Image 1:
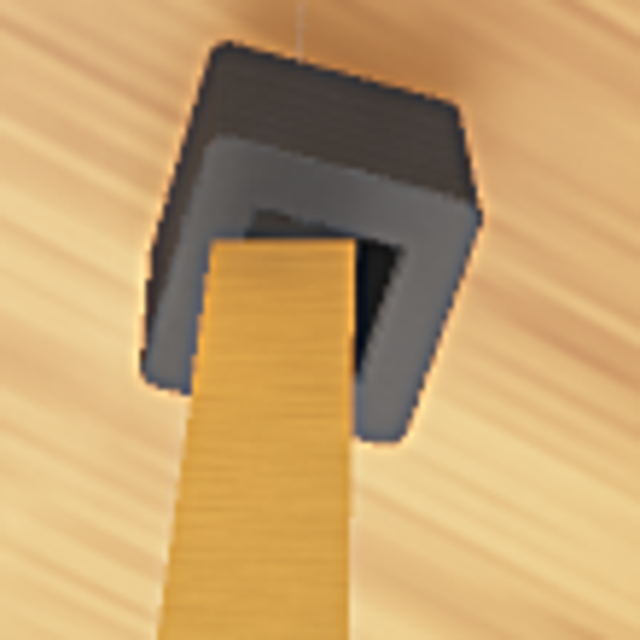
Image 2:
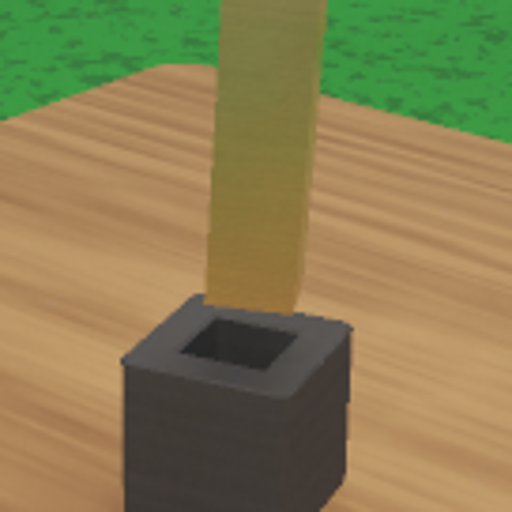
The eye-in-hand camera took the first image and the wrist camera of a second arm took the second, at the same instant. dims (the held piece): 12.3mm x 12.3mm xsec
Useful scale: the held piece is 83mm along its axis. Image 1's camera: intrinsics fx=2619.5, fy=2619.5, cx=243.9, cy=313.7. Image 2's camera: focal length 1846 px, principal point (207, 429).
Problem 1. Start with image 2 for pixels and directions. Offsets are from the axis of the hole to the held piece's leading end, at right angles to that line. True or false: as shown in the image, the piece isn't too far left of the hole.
True
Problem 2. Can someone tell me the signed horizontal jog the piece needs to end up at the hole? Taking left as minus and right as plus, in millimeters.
-2.0 mm
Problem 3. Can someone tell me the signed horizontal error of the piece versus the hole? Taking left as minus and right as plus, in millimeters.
+2.0 mm
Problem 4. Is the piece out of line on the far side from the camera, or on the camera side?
On the camera side, 3.9 mm.
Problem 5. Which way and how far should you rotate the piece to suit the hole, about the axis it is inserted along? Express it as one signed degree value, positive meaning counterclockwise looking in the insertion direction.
-16.0°
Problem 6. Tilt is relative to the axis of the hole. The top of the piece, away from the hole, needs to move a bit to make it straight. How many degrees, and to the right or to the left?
2.5° to the left
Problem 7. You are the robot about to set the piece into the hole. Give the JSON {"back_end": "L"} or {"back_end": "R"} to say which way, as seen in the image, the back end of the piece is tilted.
{"back_end": "R"}
